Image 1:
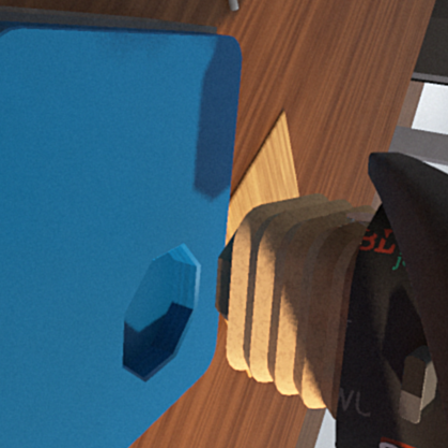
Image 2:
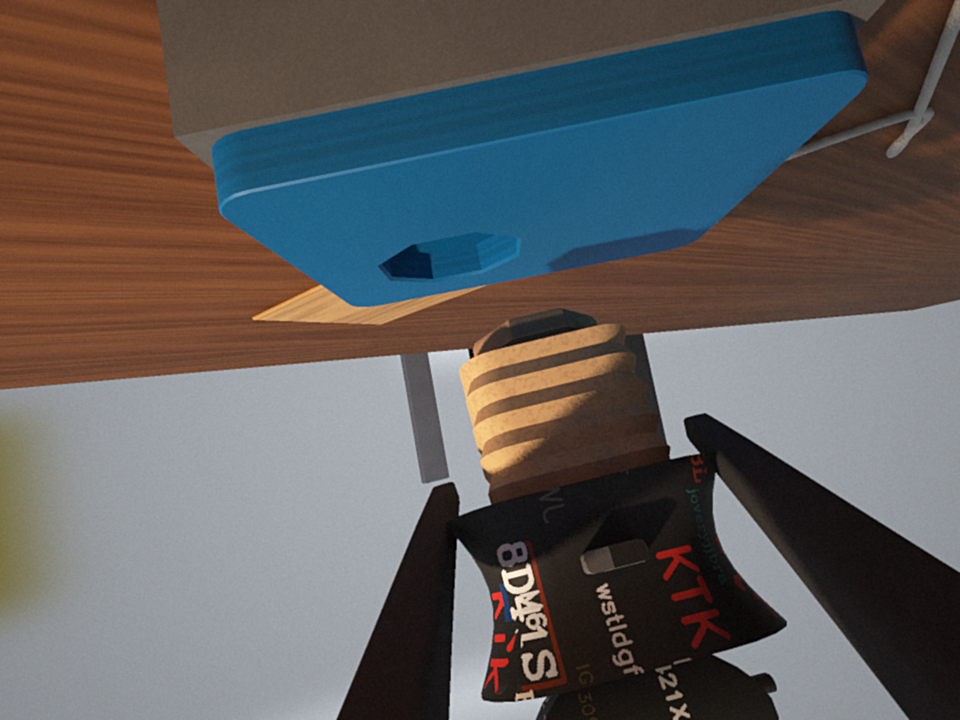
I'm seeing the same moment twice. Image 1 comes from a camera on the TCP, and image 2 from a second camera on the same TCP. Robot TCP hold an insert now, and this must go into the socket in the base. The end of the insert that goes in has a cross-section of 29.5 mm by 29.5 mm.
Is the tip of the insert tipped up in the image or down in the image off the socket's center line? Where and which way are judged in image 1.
up
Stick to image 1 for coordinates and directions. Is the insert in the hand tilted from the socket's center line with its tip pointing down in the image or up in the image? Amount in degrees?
4° up
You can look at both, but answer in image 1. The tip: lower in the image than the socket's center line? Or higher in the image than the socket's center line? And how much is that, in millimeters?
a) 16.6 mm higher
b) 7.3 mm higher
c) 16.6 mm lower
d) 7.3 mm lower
a
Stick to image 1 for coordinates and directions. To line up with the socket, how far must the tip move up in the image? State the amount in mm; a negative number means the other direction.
-16.6
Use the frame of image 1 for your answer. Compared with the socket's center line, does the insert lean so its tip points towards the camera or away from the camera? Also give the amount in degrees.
16° away
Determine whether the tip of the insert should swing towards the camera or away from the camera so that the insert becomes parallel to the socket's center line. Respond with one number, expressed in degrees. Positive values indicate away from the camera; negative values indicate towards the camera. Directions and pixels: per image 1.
-16
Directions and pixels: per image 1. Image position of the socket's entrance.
[164, 311]
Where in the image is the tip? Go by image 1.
[257, 268]
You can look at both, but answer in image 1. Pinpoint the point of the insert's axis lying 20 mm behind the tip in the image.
[325, 293]
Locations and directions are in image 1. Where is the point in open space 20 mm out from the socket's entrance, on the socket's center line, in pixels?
[235, 335]
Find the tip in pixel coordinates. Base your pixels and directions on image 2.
[532, 339]
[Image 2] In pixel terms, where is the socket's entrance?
[452, 260]
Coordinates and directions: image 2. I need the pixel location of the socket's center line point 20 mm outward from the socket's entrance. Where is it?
[466, 342]
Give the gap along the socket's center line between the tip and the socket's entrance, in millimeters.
21.3
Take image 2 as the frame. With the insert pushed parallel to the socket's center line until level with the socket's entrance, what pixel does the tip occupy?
[515, 255]
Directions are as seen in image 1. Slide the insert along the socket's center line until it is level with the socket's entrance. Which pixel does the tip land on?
[182, 247]
